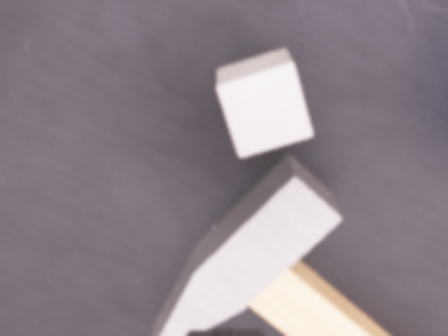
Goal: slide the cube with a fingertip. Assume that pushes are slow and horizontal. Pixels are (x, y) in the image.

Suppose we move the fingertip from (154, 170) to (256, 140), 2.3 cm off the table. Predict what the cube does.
It slides, and turns counterclockwise by about 35° (seen from above).
